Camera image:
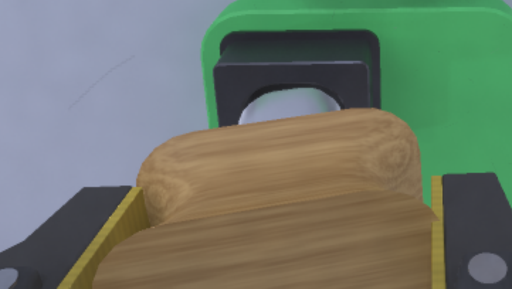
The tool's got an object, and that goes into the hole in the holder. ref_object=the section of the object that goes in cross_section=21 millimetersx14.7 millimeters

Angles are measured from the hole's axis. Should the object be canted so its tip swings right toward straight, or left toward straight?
Right
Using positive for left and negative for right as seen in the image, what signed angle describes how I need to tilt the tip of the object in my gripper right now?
-8.5°
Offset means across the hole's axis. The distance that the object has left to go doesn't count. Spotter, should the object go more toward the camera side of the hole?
No
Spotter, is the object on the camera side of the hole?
Yes
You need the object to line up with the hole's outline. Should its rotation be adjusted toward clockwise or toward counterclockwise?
It should be adjusted toward clockwise.
